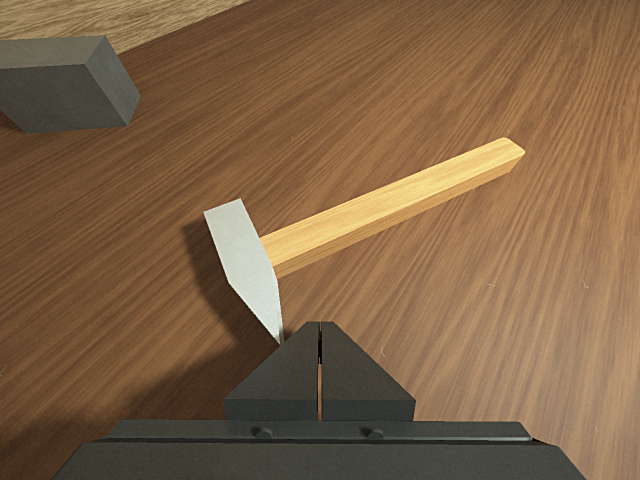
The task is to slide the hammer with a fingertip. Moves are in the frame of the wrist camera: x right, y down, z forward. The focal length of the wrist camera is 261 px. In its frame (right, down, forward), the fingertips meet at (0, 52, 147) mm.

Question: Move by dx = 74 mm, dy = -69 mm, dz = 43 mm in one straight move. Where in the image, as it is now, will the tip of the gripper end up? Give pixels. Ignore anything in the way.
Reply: (421, 216)

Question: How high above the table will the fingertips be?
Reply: 21 mm

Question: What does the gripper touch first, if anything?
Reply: Nothing
